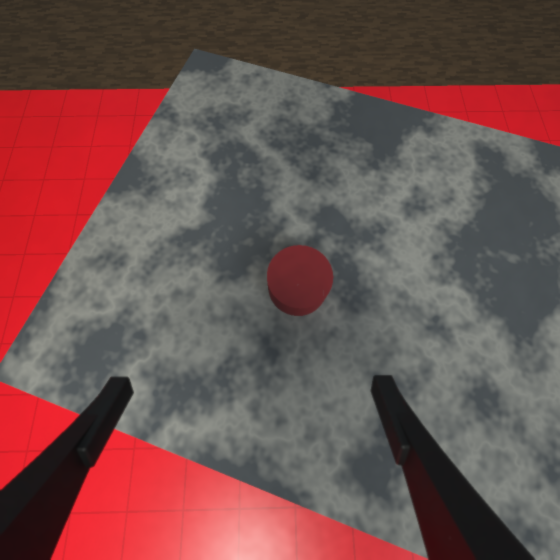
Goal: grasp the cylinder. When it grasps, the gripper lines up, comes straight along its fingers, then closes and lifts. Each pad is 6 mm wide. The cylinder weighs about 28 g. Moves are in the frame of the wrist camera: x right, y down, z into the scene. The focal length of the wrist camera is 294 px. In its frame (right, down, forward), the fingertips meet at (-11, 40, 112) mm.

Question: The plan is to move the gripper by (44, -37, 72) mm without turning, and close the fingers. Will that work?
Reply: Yes

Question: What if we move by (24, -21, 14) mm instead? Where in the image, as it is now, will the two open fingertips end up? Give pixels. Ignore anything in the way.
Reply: (203, 324) and (416, 323)
